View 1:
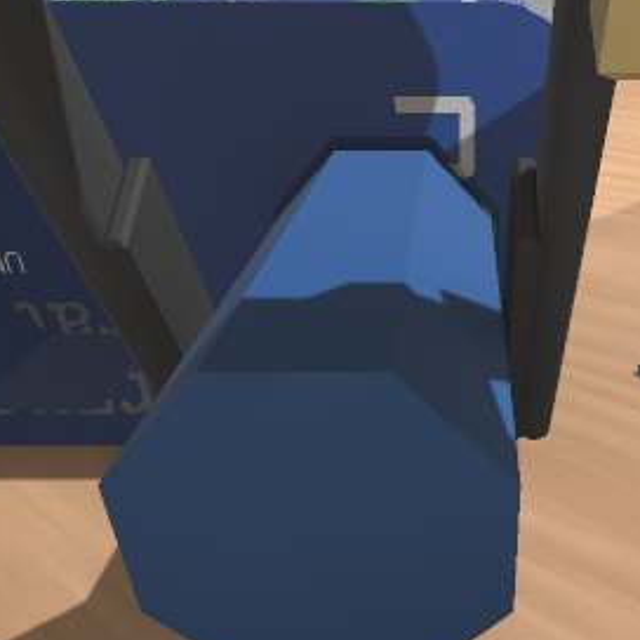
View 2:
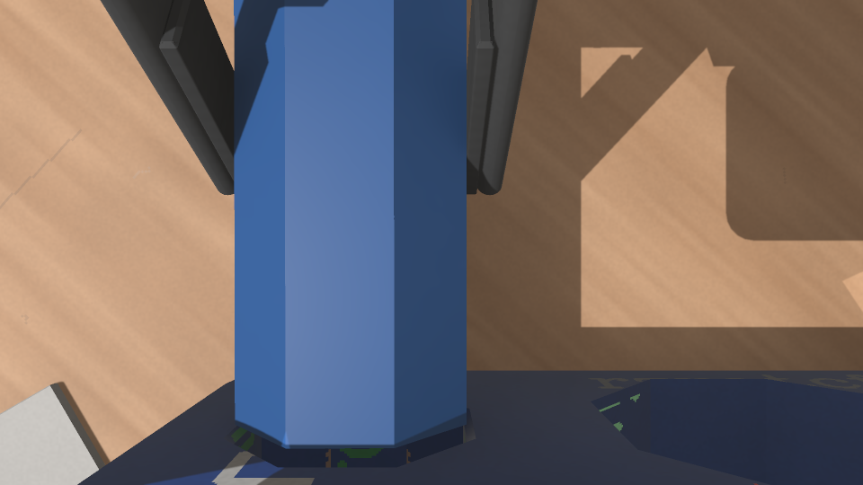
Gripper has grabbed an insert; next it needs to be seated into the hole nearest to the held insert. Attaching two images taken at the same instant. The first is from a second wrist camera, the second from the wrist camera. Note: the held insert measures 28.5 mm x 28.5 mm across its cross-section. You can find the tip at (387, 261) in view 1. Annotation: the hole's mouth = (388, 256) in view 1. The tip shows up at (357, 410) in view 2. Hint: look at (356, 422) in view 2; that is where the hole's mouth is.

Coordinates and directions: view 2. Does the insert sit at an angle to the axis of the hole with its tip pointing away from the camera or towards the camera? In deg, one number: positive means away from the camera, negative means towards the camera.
0
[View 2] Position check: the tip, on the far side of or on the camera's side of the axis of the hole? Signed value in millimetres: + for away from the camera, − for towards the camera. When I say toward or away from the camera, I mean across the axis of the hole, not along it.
0.1
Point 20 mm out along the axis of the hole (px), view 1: (375, 310)
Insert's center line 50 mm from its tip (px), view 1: (342, 452)
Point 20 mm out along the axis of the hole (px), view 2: (356, 272)
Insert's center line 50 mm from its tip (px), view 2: (356, 34)
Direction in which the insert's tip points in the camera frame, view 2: [0.00, 1.00, 0.01]
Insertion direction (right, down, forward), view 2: [0.00, 1.00, 0.01]
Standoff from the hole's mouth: 1.5 mm
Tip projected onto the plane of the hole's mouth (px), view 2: (357, 422)
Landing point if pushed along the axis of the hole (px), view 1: (388, 257)
